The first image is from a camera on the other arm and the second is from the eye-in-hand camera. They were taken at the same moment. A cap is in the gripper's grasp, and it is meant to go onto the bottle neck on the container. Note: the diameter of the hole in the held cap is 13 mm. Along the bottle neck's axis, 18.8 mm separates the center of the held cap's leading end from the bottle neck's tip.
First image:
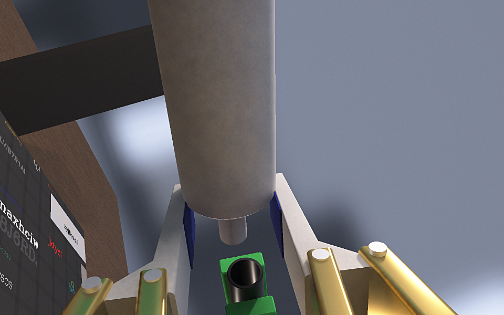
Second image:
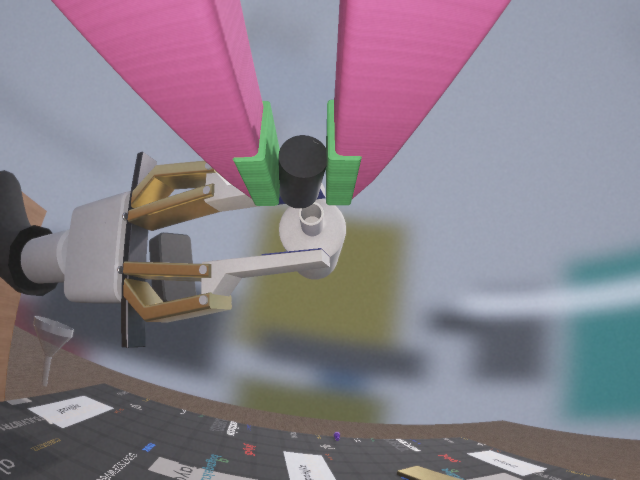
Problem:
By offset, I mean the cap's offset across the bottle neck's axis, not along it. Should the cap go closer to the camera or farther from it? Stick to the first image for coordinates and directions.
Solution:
Farther
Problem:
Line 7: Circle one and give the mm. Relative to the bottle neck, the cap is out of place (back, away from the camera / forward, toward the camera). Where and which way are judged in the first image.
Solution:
Forward, toward the camera, 4.0 mm
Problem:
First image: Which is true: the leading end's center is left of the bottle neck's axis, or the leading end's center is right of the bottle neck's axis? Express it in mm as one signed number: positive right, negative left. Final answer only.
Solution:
3.5
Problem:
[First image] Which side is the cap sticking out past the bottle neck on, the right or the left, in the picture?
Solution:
right
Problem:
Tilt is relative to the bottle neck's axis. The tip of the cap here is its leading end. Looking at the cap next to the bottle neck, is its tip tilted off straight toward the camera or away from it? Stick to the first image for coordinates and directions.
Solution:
Its tip is tilted off toward the camera.
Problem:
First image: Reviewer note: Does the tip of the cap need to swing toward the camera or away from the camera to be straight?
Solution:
The tip needs to swing 6° away from the camera.
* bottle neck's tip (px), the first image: (233,235)
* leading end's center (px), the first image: (245,272)
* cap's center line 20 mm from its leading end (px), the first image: (247,296)
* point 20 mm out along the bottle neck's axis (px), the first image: (236,267)
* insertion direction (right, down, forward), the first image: [-0.04, -0.83, -0.56]
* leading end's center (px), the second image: (299,190)
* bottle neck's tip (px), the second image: (311,213)
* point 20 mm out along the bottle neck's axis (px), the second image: (309,196)
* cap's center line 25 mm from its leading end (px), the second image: (303,159)
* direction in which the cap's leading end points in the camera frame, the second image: [-0.11, 0.25, 0.96]
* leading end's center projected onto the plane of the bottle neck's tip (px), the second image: (301,206)
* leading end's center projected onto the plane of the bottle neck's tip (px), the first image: (242,241)
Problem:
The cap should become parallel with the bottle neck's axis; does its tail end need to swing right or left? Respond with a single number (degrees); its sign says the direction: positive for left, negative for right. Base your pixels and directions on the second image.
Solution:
6
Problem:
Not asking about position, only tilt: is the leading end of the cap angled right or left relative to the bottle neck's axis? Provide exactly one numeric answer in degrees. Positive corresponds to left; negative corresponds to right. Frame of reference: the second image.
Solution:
6
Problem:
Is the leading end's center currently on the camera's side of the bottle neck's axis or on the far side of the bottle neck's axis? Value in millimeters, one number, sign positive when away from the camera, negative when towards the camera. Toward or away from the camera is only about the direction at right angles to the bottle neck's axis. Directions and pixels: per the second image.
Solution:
3.7
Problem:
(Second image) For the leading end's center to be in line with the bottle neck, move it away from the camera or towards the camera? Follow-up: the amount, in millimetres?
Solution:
towards, 3.7 mm
